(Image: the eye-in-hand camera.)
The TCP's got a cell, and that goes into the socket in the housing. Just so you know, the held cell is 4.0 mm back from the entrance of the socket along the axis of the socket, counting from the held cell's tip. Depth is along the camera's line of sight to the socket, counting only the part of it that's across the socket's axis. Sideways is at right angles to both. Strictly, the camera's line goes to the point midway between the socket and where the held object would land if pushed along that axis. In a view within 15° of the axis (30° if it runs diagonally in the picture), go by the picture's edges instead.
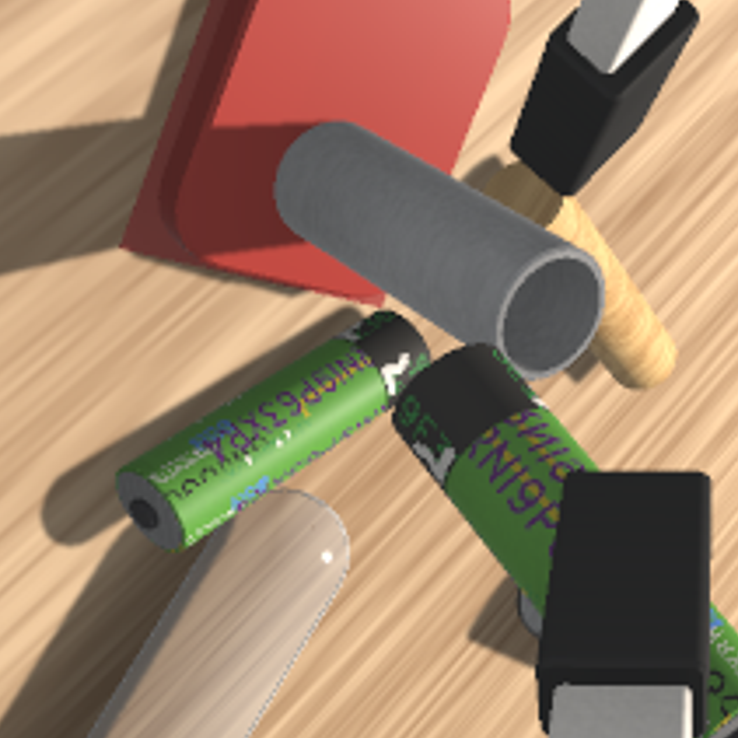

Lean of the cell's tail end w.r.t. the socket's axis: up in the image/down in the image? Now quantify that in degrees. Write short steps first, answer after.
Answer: Tip at (446, 388)
30 mm back along its center line: (609, 589)
If it were straight, that would be at (627, 514)
The difference has a component of 77.1 px down in the image
At about 10.0 px/mm, that's 77.1 / 10.0 = 7.7 mm
Its tail end leans asin(7.7 / 30) = 15° that way, so its tip points up in the image
So: down, 15°
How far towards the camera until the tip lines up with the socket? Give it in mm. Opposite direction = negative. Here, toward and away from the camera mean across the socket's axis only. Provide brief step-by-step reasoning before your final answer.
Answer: Tip at (446, 388), socket at (552, 315)
Gap along the axis ≈ 4.0 mm
Pushed straight in, it lands at (425, 373)
Its miss has a component of 73.9 px towards the camera
Scale that way ≈ 6.18 px/mm
Offset = 73.9 / 6.18 = 12.0 mm
So: -12.0
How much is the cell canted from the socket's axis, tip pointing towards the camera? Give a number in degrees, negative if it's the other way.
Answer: 14
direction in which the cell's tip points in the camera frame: [-0.63, -0.70, 0.34]
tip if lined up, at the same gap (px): (574, 329)
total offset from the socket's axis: 18.1 mm
